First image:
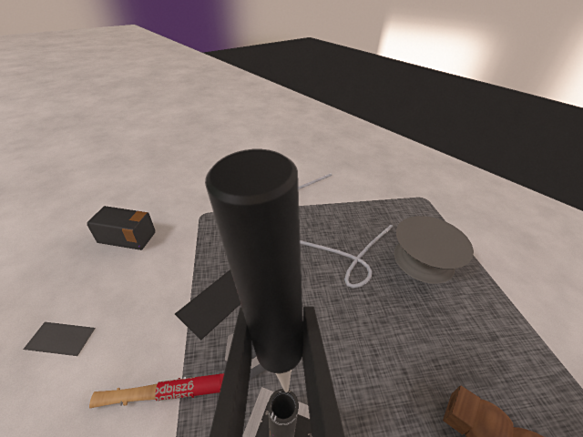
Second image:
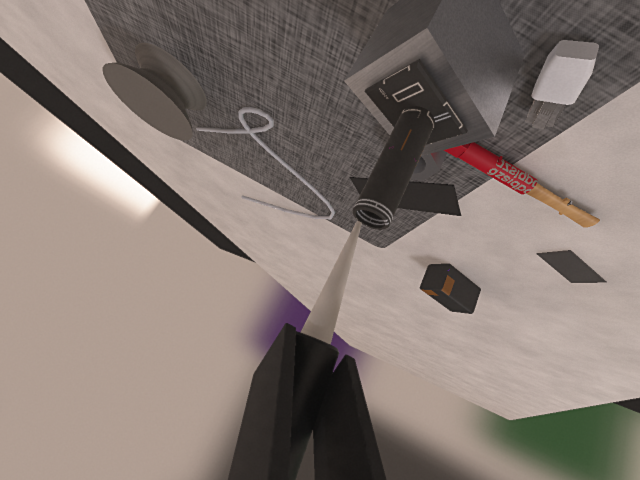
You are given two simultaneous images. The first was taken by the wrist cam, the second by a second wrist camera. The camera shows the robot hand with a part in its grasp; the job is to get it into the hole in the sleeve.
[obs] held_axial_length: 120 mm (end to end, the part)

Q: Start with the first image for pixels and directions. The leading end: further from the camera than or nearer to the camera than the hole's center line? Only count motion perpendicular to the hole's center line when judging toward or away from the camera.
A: further

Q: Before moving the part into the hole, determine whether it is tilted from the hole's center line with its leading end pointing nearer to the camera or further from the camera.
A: further

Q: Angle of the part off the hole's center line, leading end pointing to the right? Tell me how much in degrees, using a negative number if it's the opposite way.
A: 4

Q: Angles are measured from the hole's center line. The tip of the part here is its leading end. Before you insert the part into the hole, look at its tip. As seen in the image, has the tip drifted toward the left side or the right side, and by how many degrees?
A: The right side, 4 degrees
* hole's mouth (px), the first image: (283, 404)
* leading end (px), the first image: (286, 389)
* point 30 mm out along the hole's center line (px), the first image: (284, 377)
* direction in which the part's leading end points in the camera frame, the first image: [0.04, 0.73, 0.69]
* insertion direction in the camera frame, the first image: [-0.04, 0.75, 0.66]
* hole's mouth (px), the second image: (370, 219)
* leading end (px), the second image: (359, 222)
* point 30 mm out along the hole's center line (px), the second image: (332, 297)
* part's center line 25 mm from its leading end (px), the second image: (335, 286)
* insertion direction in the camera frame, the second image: [0.44, -0.84, 0.32]
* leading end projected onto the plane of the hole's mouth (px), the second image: (359, 221)
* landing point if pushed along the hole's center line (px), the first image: (286, 390)

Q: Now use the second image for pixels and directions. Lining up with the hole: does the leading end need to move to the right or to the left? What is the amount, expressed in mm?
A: 3 mm right

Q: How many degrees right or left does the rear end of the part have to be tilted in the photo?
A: 5° left.

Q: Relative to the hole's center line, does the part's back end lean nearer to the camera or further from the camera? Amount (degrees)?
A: 1 degree nearer

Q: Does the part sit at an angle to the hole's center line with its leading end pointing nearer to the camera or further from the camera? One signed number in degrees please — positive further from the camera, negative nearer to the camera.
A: 1
